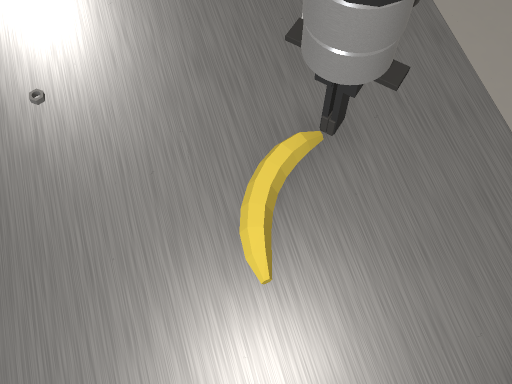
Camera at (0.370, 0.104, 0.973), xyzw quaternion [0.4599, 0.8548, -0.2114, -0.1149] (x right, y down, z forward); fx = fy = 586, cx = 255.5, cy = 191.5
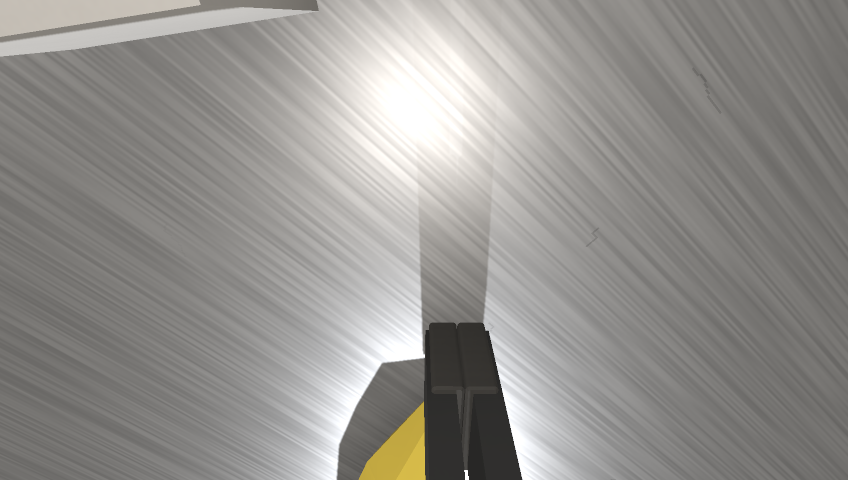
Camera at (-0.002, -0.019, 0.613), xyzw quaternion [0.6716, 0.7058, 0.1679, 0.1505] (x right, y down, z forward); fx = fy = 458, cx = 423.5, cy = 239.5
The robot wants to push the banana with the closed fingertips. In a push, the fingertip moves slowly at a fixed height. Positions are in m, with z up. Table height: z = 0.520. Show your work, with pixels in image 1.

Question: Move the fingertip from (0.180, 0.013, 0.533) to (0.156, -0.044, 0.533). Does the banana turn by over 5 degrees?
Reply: Center of mass: (270, 192)
Path: (289, 216) to (248, 162)
Looking along the push, its line passes 0.001 m left of the center of mass.
The fingertip meets that side 42° from head-on, so it slides along it, and the force ends up left of the center of mass.
That turns it clockwise.
Answer: Yes.
